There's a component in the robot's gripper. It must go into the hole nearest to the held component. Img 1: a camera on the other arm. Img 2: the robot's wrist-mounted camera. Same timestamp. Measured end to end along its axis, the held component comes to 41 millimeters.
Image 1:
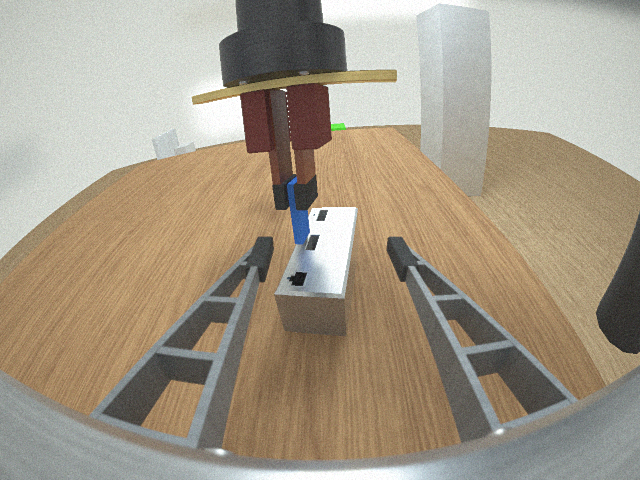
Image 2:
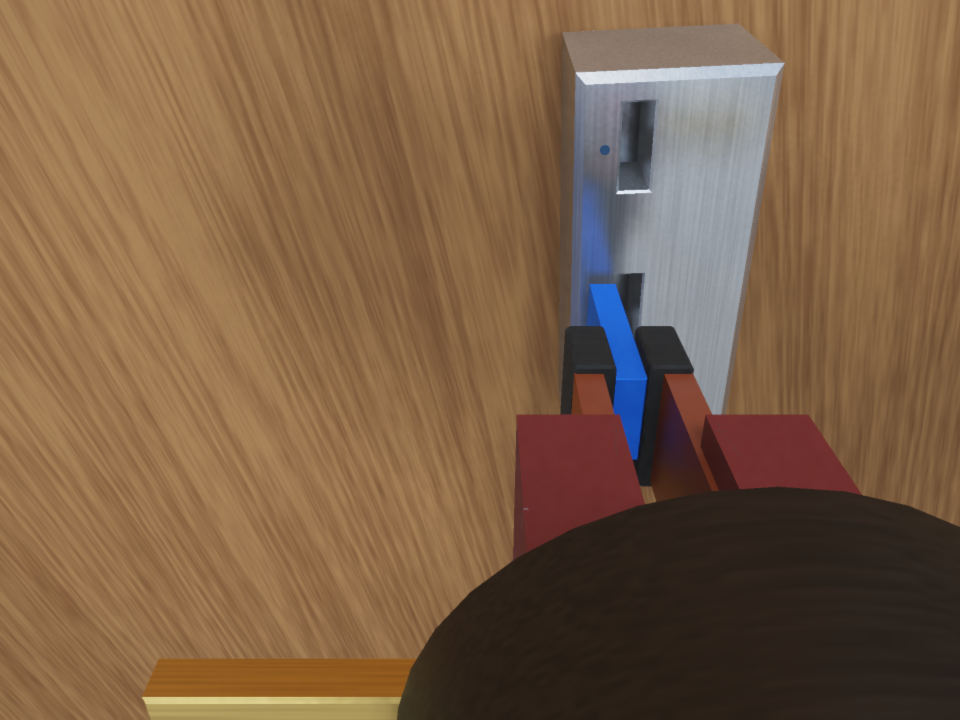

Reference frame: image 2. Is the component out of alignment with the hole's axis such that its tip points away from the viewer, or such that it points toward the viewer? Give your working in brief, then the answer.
If it were straight, the component would be seen about 33° from end-on
It's seen about 28° from end-on
Its tail end leans 33 - 28 = 5° toward the viewer, so its tip points away from the viewer
Answer: Away
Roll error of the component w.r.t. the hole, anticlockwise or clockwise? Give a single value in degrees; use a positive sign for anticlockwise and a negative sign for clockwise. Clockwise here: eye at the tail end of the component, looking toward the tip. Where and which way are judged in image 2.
-3
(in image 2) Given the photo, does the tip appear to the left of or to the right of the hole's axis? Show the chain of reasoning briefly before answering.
Tip at (599, 319), hole at (626, 310)
Gap along the axis ≈ 3.1 mm
Pushed straight in, it lands at (597, 312)
Its miss has a component of 27.8 px to the left
Scale that way ≈ 4.41 px/mm
Offset = 27.8 / 4.41 = 6.3 mm
Answer: Left
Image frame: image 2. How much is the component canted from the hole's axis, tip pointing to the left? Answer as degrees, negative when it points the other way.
1
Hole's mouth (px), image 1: (312, 242)
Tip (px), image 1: (302, 238)
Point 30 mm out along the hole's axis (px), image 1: (307, 202)
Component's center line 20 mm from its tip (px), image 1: (299, 211)
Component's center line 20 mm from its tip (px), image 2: (611, 362)
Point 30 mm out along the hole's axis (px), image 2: (647, 389)
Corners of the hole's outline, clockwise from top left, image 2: (614, 275), (642, 274), (637, 343), (610, 344)
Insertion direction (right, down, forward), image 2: [0.00, -0.57, 0.82]
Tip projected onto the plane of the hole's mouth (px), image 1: (303, 242)
